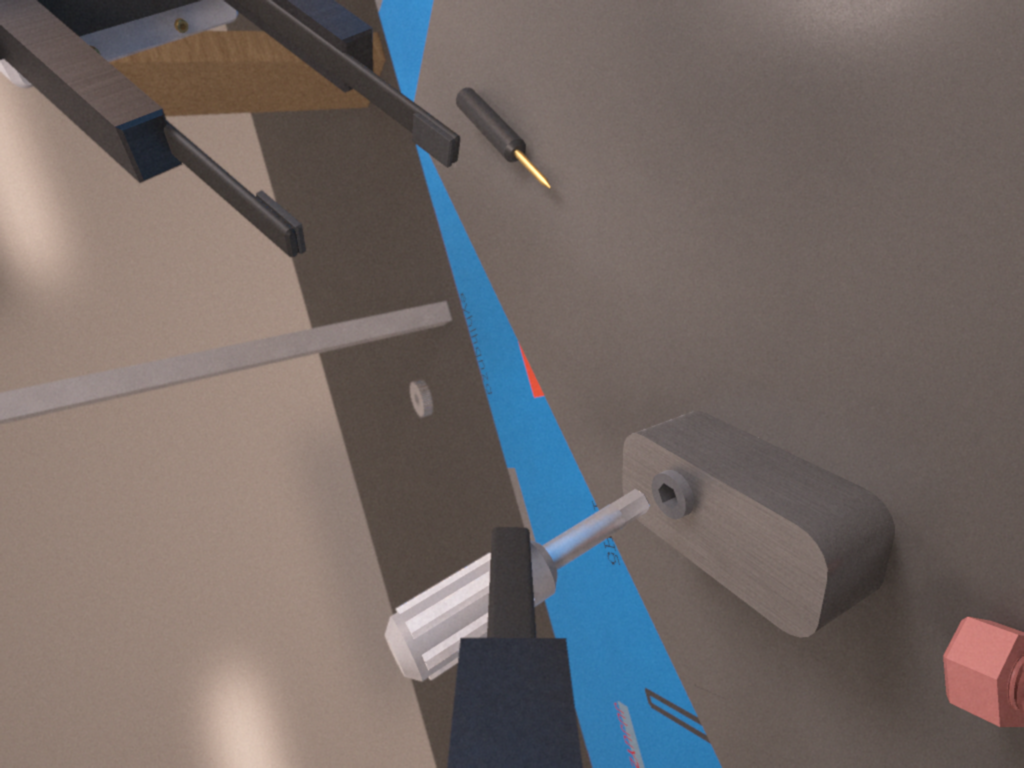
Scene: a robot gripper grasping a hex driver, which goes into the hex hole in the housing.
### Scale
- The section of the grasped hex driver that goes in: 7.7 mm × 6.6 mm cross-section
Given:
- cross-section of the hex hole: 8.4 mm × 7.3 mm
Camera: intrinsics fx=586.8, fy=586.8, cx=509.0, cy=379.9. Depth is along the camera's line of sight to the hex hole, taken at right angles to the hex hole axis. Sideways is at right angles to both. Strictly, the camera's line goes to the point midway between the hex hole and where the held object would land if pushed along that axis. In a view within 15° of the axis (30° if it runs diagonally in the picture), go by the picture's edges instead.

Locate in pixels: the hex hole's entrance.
(668, 496)

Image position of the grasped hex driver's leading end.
(641, 499)

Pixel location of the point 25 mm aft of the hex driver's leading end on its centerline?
(575, 541)

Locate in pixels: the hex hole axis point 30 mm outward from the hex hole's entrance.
(586, 532)

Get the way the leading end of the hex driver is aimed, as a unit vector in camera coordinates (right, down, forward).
[0.83, -0.39, 0.40]

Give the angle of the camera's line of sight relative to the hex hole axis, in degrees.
54°

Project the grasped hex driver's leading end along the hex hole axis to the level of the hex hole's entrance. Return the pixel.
(661, 491)

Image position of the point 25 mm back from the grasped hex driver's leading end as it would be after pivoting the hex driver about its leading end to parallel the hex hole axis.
(572, 530)

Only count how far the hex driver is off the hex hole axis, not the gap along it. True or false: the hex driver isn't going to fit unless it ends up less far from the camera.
True

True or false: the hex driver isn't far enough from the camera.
False

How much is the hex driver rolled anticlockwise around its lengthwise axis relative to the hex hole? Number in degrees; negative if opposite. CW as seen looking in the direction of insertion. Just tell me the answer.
2

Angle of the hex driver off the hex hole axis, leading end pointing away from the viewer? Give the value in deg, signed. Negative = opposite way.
-4

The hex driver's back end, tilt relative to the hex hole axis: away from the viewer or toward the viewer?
Away

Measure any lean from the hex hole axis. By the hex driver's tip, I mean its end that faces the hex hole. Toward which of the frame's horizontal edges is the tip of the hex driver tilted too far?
Toward the top edge
